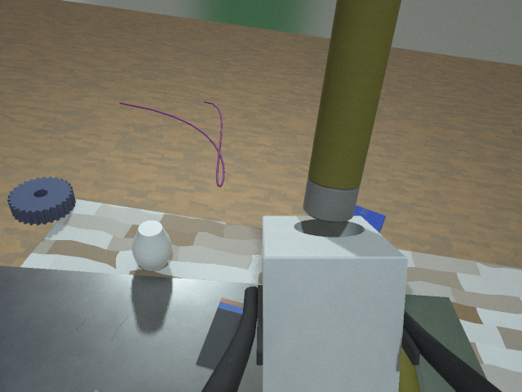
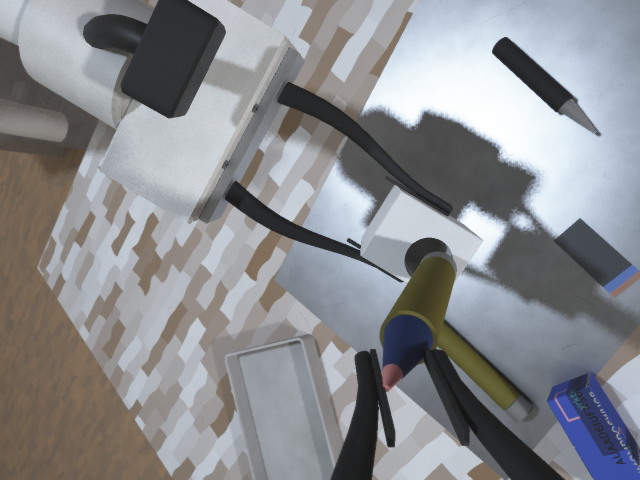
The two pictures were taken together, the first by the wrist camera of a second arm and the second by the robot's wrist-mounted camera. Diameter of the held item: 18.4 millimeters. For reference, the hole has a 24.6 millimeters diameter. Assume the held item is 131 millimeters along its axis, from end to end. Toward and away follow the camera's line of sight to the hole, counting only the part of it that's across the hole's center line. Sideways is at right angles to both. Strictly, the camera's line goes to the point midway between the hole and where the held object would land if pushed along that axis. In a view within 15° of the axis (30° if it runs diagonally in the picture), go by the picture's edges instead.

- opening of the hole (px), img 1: (328, 227)
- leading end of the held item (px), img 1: (327, 212)
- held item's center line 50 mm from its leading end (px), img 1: (355, 69)
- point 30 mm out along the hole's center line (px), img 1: (331, 141)
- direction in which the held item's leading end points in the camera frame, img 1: [-0.11, 0.92, 0.39]
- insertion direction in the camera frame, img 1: [0.00, 0.98, 0.18]
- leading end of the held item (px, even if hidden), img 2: (438, 268)
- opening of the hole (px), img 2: (428, 260)
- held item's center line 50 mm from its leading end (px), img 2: (426, 296)
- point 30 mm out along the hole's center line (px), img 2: (437, 276)
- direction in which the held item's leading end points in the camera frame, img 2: [0.33, -0.17, 0.93]
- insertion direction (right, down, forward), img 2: [0.10, -0.20, 0.98]
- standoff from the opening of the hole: 4.1 mm
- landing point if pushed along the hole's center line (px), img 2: (437, 266)
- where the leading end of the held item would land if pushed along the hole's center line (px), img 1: (327, 223)
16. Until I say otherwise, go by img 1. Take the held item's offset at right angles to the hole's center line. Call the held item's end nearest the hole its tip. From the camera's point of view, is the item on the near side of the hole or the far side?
The far side.
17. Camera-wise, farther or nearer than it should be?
Farther
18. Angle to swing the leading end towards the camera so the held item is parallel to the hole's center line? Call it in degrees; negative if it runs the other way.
+11
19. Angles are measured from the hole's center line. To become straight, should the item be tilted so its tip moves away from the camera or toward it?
It should be tilted so its tip moves toward the camera.
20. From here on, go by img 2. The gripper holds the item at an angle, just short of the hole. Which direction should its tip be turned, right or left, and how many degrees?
Left, 11 degrees
